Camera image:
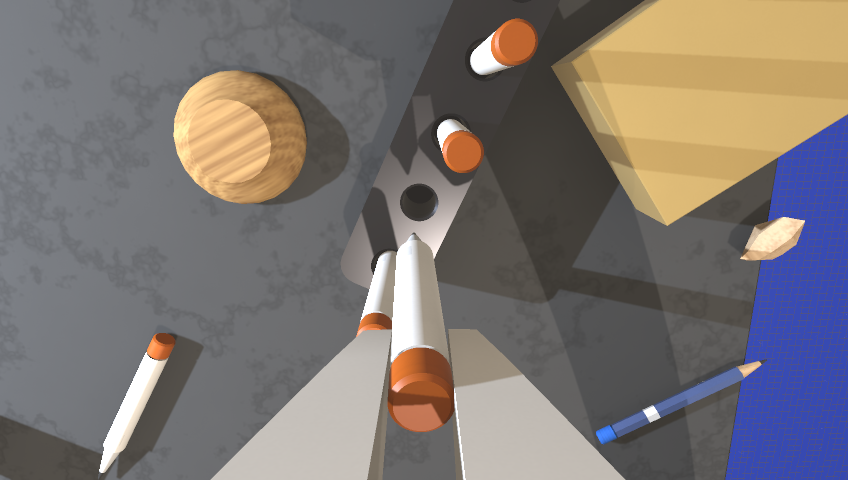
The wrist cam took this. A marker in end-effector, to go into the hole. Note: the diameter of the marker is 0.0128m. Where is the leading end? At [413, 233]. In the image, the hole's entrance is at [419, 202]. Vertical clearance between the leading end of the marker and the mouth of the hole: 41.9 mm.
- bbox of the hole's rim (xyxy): [402, 186, 435, 218]
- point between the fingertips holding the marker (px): [420, 337]
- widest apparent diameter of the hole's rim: 33 px
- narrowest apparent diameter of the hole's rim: 32 px
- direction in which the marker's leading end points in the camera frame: [-0.03, -0.29, 0.96]
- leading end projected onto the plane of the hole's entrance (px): [415, 210]

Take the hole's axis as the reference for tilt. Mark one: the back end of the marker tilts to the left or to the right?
right

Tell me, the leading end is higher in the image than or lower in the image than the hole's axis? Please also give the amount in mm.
4.1 mm lower
